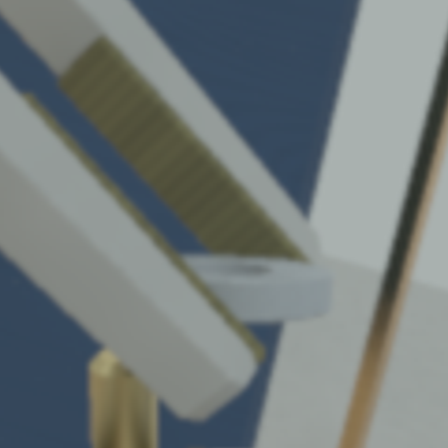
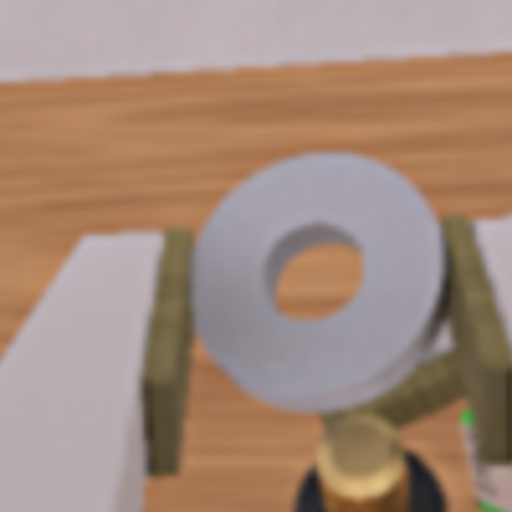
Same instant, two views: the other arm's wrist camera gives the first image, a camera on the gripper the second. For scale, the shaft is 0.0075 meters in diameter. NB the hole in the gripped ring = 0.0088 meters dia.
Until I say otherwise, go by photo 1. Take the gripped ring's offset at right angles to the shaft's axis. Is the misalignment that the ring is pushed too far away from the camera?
No
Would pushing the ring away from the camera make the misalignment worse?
No
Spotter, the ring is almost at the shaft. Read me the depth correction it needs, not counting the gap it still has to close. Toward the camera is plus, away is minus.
-2 mm
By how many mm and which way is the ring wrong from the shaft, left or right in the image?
12 mm right
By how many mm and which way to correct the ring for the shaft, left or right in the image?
12 mm left
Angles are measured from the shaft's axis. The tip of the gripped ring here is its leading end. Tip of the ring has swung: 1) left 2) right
1
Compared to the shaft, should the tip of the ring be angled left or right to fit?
Right.
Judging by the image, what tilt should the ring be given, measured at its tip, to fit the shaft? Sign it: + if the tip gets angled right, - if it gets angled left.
3.3°
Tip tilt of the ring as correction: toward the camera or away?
As correction, the tip should be tilted 10.3° away from the camera.
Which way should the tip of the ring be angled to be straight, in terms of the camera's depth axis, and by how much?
Away from the camera, 10.3°
